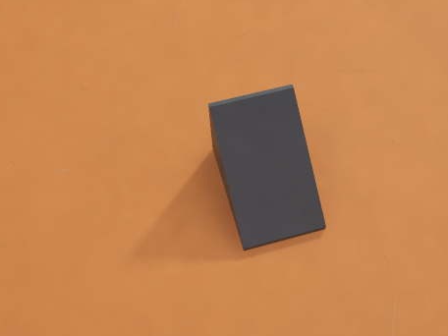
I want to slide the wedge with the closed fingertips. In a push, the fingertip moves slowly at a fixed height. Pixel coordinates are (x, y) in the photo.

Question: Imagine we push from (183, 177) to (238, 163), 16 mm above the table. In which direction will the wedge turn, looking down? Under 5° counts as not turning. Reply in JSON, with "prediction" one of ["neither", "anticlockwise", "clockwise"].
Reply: {"prediction": "neither"}
